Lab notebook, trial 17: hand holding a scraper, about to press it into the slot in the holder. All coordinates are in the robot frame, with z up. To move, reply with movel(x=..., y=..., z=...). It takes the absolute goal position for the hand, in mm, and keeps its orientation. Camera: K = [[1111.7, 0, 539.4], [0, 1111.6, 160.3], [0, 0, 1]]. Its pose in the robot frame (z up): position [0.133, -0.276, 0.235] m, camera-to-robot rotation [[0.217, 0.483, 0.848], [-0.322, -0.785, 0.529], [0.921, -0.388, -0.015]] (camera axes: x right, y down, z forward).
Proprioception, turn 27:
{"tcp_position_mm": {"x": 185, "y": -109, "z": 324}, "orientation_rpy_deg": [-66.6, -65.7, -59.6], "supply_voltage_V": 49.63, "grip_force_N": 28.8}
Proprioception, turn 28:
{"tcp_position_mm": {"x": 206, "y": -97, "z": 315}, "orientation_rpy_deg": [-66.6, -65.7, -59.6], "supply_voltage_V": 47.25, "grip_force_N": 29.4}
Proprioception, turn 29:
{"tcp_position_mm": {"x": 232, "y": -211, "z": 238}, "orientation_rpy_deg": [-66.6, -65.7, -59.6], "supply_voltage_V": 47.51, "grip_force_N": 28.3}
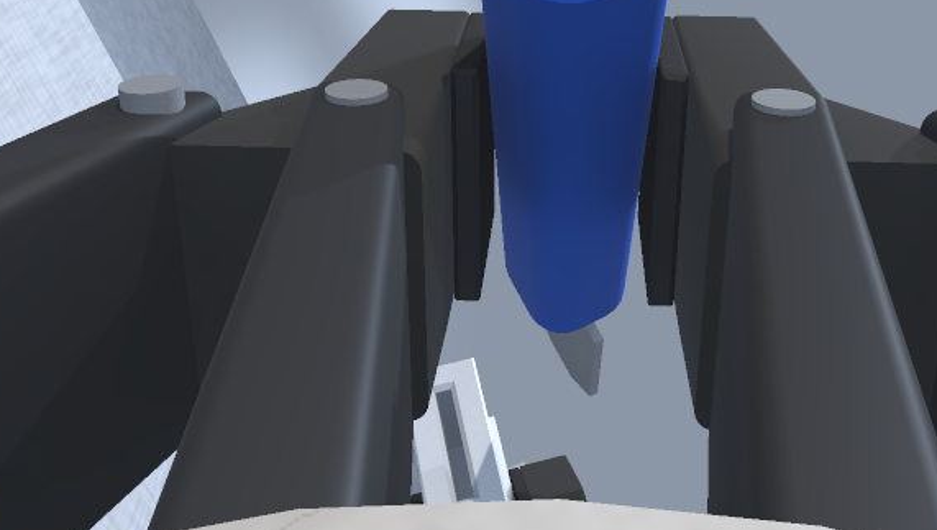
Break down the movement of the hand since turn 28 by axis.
{"x": 26, "y": -114, "z": -77}
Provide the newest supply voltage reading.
47.51 V
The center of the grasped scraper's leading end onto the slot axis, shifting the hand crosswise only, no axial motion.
movel(x=228, y=-211, z=219)
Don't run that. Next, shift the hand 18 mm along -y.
movel(x=232, y=-229, z=238)
